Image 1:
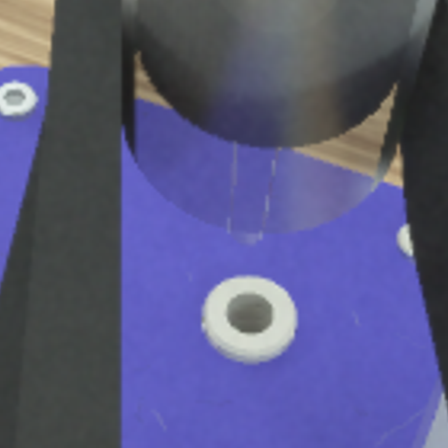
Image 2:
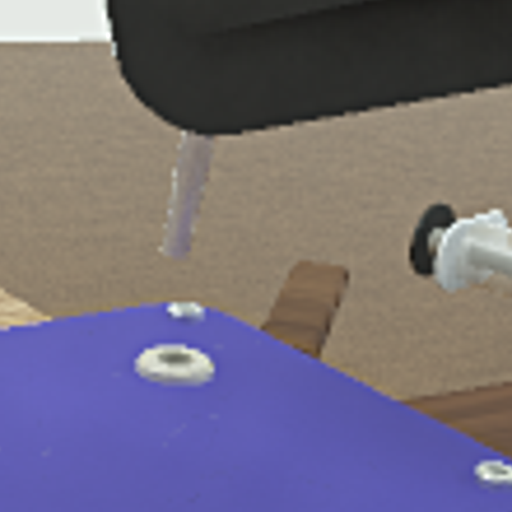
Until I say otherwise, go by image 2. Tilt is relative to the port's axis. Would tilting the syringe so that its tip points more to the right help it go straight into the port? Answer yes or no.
yes

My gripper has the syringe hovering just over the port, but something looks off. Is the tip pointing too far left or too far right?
Too far left.

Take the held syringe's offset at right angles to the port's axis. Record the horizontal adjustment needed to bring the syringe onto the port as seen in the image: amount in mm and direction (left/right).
1.0 mm right

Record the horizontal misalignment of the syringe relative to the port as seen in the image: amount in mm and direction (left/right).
1.0 mm left

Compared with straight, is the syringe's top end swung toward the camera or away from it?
The top end is swung toward the camera.

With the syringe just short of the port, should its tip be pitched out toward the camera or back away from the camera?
Out toward the camera
